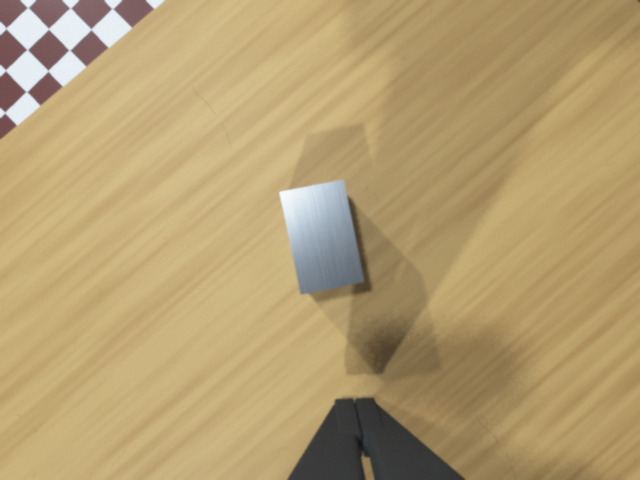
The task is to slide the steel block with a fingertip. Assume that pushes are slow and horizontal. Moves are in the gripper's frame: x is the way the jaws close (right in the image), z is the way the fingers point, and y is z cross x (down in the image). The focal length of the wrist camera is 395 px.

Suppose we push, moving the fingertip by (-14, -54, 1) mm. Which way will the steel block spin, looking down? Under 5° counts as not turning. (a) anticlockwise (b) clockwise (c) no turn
b
